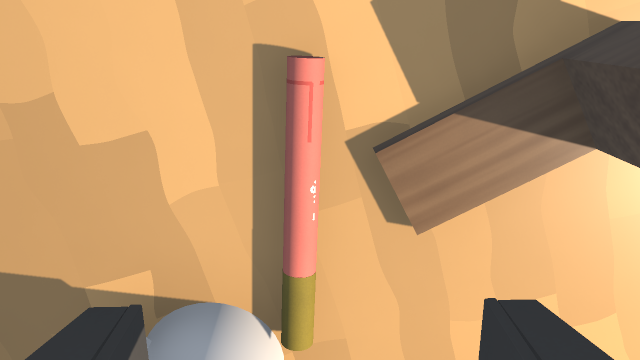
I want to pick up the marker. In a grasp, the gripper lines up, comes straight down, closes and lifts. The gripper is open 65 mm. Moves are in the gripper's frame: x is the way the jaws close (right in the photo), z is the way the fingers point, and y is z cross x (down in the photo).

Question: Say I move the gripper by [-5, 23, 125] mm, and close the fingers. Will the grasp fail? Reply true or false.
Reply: true

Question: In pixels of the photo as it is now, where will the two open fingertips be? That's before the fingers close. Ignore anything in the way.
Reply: [228, 219] and [374, 217]
